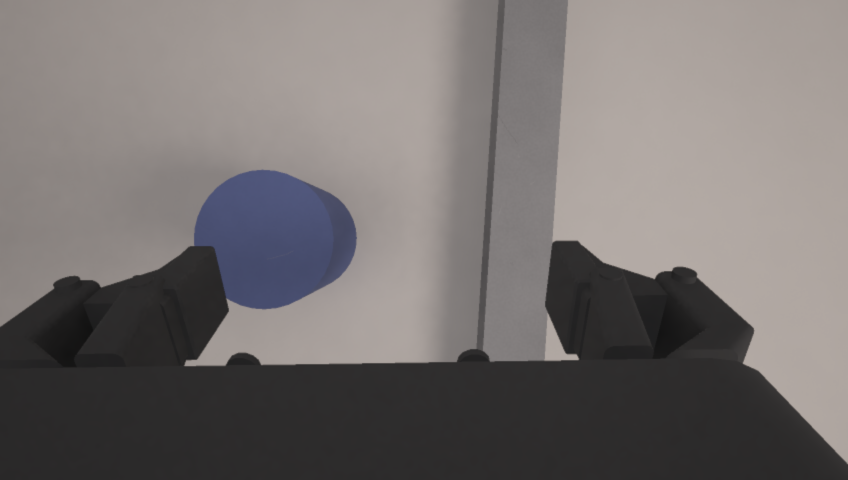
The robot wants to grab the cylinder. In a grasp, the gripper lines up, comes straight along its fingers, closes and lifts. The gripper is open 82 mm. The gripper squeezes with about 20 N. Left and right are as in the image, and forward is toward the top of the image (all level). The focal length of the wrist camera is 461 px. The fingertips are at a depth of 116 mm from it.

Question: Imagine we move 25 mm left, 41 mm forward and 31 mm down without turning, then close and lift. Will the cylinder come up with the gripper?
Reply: No.

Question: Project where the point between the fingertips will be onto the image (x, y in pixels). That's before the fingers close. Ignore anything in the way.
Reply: (316, 139)

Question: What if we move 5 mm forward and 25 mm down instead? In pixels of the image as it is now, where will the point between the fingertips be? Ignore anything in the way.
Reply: (392, 254)

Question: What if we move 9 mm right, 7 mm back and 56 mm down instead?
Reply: (420, 281)

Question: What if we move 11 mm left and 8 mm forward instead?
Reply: (341, 245)
